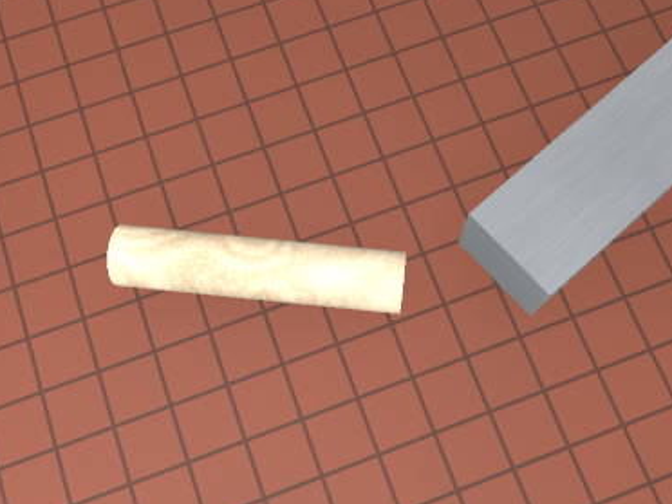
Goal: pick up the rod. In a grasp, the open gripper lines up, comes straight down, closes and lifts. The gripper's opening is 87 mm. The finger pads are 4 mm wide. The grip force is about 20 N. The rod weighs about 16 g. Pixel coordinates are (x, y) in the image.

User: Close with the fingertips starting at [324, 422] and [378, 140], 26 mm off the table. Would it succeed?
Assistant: No
